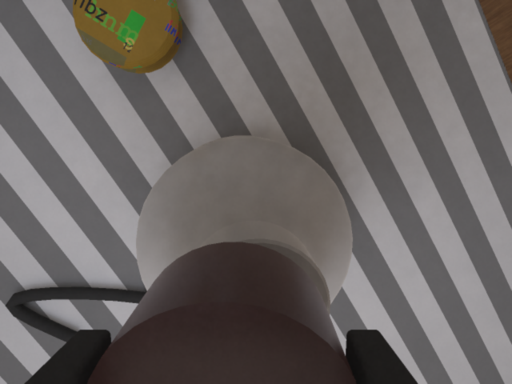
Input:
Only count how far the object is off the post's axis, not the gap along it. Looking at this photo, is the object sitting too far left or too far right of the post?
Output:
It's sitting too far left.

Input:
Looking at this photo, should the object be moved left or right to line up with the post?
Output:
It should be moved right.

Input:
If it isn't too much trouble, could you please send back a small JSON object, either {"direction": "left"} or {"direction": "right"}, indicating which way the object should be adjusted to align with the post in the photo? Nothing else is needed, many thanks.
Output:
{"direction": "right"}

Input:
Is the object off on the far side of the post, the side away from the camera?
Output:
No

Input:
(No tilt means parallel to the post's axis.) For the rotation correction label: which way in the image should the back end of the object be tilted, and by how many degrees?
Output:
Right, 5°
